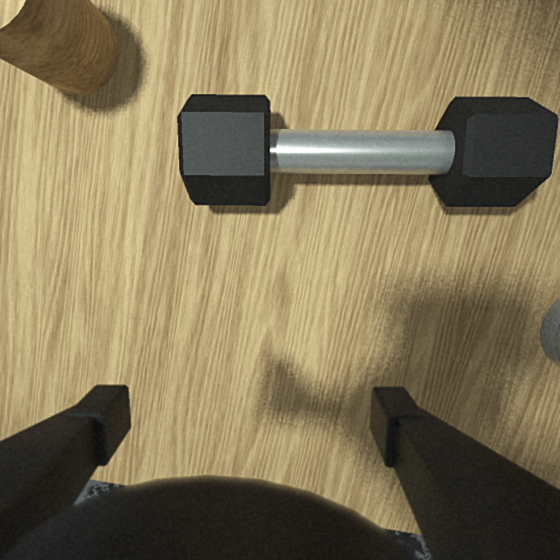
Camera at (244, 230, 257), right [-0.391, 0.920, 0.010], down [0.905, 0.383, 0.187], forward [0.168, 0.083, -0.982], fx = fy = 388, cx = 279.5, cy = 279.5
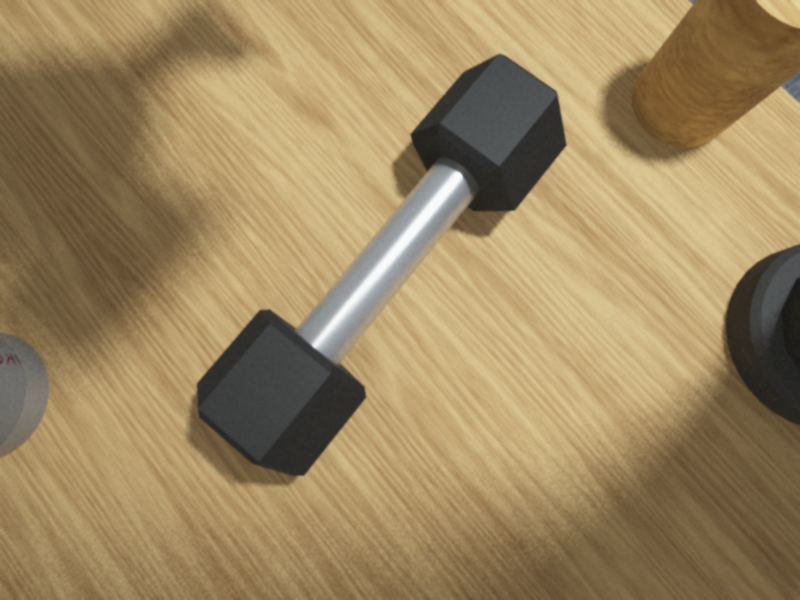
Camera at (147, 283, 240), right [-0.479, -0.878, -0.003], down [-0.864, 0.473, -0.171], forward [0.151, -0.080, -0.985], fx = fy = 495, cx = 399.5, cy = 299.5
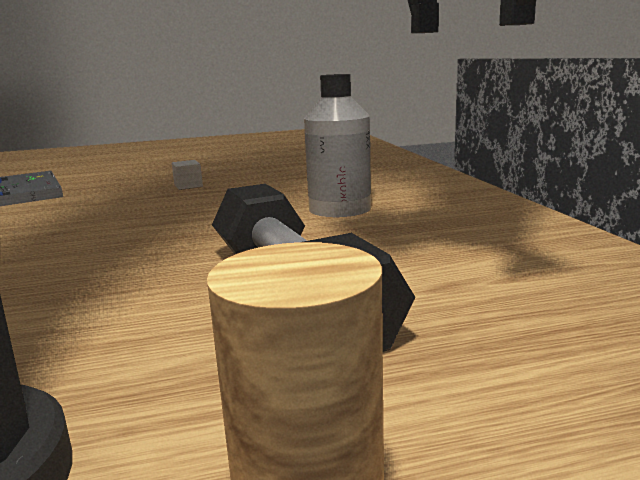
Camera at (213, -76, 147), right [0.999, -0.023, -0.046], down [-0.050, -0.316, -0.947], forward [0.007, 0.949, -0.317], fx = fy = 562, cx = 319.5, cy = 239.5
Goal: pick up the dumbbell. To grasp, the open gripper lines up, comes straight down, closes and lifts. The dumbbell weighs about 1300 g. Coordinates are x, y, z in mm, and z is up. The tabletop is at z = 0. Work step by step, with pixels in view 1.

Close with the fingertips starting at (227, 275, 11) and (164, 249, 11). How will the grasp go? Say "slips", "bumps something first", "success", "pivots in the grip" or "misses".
Open fingertips: (352, 208) and (357, 92)
Their height above the table: 11 mm
Way in: clear.
The fingers overlap it by 28 mm from their tips.
Width at the pads: 23 mm
Once gripped, the pads press on it head-on.
Weight: about 1300 g
Center of mass: (358, 152), 1 mm horizontally from the middle of where it's gripped
The pads can hold that.
Answer: success
